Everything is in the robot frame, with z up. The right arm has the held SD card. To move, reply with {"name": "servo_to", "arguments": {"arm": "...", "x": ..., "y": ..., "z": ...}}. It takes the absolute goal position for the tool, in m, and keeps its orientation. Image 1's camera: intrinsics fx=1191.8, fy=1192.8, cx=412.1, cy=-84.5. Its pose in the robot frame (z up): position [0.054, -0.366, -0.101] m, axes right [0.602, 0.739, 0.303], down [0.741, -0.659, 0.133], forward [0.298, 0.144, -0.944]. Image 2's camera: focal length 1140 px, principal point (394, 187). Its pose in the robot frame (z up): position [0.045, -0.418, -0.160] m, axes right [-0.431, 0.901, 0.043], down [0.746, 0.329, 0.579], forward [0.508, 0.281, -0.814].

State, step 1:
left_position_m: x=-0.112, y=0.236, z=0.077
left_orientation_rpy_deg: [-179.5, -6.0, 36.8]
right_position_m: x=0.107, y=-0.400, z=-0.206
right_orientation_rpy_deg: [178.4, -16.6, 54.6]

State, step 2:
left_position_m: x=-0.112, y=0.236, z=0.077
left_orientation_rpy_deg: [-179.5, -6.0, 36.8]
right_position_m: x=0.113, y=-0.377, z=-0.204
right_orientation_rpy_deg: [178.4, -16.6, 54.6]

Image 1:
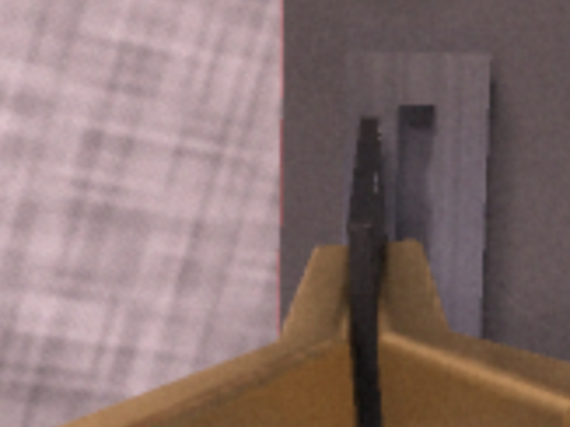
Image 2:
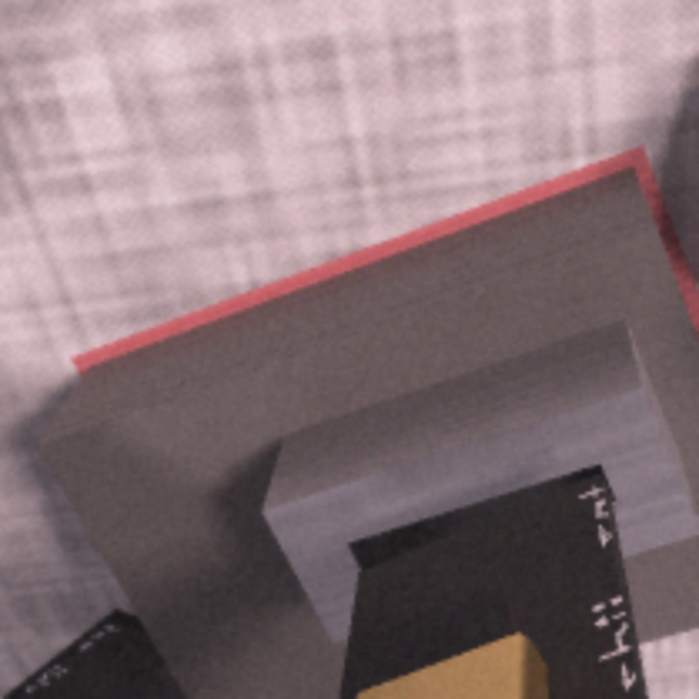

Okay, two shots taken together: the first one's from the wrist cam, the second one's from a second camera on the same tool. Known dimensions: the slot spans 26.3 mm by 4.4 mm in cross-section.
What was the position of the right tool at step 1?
x=0.107, y=-0.400, z=-0.206

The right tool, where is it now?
x=0.113, y=-0.377, z=-0.204
